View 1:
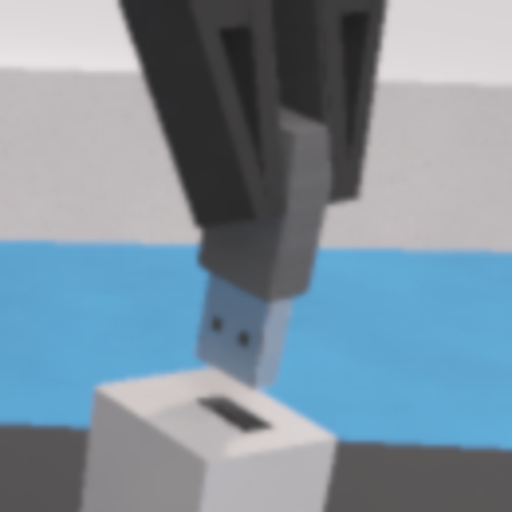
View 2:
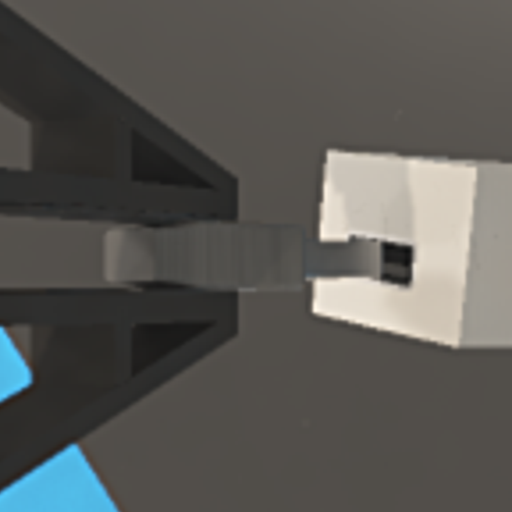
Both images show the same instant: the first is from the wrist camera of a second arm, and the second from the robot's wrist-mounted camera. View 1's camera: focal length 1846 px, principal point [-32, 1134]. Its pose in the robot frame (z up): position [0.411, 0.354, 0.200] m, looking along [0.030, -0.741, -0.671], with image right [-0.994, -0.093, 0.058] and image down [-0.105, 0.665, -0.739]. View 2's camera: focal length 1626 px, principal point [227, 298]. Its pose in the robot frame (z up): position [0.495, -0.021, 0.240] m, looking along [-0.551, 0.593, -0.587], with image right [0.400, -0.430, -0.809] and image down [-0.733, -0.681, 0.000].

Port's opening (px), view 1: [233, 413]
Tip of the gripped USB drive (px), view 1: [234, 371]
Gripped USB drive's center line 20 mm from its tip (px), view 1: [263, 216]
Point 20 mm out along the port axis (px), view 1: [257, 260]
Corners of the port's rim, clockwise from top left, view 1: [192, 399], [222, 394], [276, 428], [245, 433]
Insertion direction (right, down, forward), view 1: [-0.06, 0.74, 0.67]
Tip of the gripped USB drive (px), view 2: [352, 260]
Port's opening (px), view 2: [379, 260]
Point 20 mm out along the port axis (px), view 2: [252, 258]
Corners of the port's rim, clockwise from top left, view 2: [348, 234], [415, 245], [411, 287], [345, 274]
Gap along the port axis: 5 mm
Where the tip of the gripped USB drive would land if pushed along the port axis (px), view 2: [385, 261]
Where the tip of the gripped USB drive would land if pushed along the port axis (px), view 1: [228, 410]

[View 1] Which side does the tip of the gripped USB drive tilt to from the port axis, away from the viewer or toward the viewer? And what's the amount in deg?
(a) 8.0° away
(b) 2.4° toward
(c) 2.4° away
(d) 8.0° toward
c

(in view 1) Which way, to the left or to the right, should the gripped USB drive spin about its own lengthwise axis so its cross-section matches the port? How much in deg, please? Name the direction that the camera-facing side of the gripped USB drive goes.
8.2° left

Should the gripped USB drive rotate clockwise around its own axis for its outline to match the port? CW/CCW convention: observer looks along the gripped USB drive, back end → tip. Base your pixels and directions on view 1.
Yes

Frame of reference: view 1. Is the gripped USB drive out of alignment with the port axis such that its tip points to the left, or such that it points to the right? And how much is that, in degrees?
1.9° left

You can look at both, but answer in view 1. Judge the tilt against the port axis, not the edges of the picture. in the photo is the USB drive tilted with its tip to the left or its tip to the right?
left
